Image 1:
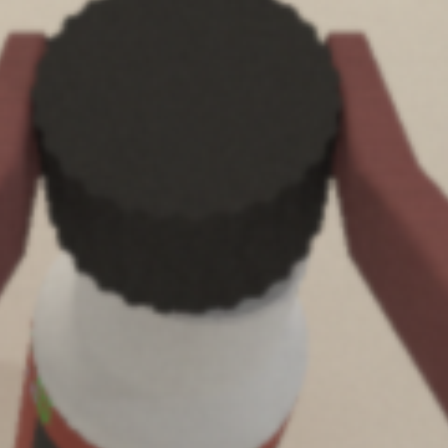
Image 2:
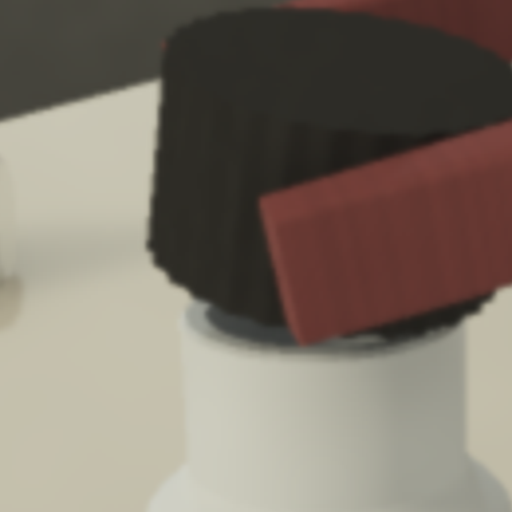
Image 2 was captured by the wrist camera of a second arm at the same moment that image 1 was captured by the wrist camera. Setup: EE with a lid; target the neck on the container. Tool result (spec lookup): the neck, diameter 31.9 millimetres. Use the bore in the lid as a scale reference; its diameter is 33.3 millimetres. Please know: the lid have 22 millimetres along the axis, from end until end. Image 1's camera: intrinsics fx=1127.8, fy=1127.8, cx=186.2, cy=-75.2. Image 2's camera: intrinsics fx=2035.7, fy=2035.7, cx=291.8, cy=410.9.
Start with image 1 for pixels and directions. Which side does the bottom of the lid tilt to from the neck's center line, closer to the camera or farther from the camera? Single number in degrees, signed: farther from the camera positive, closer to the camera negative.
+8.2

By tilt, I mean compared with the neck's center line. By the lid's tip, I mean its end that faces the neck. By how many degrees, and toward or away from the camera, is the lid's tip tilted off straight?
8.2 degrees, away from the camera.

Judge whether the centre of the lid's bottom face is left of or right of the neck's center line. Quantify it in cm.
left, 0.33 cm

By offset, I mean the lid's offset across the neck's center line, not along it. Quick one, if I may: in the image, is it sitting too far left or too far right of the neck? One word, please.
left
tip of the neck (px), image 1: (201, 222)
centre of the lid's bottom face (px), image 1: (186, 184)
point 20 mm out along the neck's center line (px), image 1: (227, 125)
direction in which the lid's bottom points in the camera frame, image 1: [0.00, 0.73, 0.69]
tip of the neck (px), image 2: (322, 308)
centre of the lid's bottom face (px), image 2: (323, 257)
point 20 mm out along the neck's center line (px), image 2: (316, 132)
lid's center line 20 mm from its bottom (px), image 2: (346, 83)
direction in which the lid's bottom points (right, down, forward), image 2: [-0.11, 0.87, 0.47]
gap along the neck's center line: 0.69 cm
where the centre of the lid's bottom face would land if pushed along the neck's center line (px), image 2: (325, 317)
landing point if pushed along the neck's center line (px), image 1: (178, 216)

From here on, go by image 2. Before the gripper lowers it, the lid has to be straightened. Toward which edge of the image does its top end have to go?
Left

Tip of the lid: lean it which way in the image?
Right
